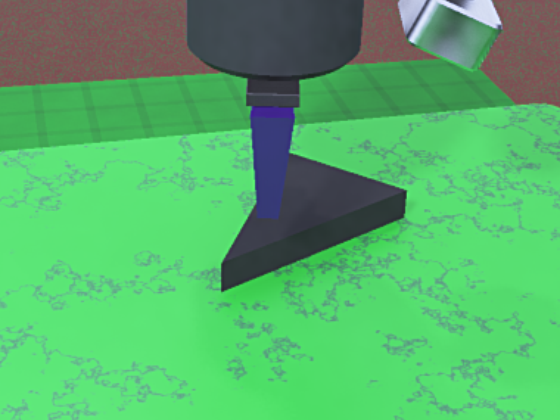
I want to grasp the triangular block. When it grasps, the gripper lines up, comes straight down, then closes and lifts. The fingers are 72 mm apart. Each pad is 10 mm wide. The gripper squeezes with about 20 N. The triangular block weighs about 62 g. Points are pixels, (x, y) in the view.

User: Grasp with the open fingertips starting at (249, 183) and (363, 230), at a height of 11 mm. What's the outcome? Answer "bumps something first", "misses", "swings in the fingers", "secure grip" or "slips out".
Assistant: secure grip
